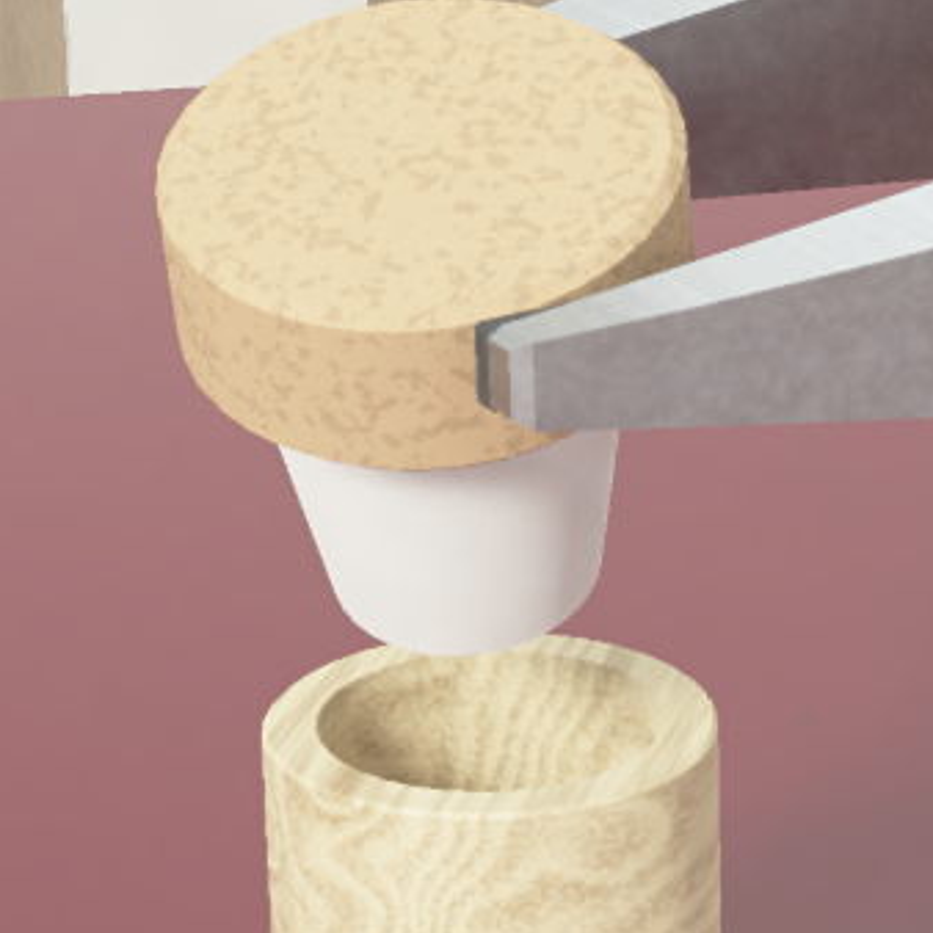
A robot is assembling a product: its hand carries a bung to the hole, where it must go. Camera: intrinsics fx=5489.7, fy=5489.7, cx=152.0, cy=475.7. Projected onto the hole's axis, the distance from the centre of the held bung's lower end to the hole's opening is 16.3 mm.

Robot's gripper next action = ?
Tilt the bung's rear end 3.5 degrees right and 20.0 degrees away from the camera, pivoting on its leading end. Shift the bung 1.4 mm right and 7.9 mm away from the camera. Then guide it straight in.
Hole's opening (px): (489, 719)
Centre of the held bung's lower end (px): (466, 563)
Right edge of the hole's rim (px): (664, 714)
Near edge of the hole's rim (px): (492, 791)
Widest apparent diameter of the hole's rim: 347 px
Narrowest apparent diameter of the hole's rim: 140 px
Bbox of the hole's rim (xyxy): [316, 650, 663, 791]
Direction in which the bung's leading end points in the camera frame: [0.12, 0.75, 0.65]
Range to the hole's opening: 42.6 cm
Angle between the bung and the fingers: 102.0 degrees
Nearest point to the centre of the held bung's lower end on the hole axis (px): (483, 523)
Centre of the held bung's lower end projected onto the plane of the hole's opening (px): (472, 761)
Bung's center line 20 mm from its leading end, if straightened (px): (458, 311)
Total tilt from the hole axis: 20.3 degrees
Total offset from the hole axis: 8.0 mm
